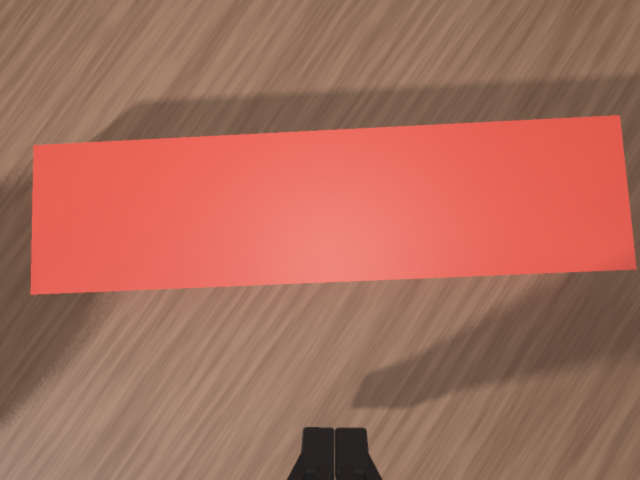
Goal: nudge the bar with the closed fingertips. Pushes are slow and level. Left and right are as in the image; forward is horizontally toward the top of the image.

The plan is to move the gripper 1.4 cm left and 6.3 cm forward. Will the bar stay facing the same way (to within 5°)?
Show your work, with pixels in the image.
The push goes from (334, 436) to (283, 202).
In the image, it goes mostly up.
The center of mass is at (325, 209).
The push's line passes left of the center of mass.
Pushing up, left of the center of mass, turns it clockwise.
Answer: No.
